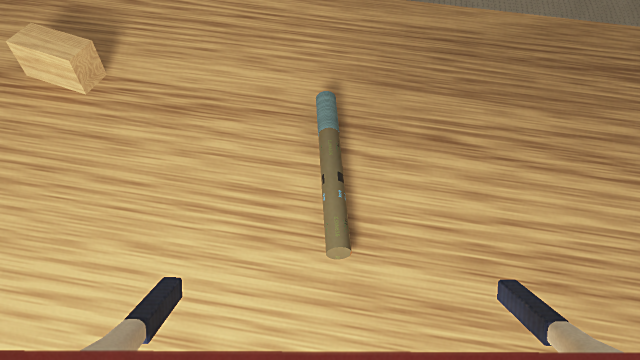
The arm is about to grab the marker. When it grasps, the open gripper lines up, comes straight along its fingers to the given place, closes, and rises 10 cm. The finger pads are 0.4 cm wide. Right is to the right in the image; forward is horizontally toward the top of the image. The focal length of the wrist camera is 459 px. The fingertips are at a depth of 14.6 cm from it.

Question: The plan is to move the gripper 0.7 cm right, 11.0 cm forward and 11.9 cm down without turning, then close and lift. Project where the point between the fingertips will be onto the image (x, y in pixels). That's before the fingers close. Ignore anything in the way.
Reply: (336, 208)

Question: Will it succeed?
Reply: Yes

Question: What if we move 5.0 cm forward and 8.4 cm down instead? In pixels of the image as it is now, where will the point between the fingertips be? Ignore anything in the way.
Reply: (328, 266)

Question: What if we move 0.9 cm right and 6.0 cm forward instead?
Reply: (360, 147)

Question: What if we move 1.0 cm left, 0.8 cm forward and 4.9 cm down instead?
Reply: (308, 319)

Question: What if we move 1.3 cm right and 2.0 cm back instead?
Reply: (388, 352)

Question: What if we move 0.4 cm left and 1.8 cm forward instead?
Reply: (328, 238)

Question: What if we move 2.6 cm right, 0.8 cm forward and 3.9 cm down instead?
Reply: (399, 312)

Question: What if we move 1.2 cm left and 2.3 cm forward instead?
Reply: (303, 226)
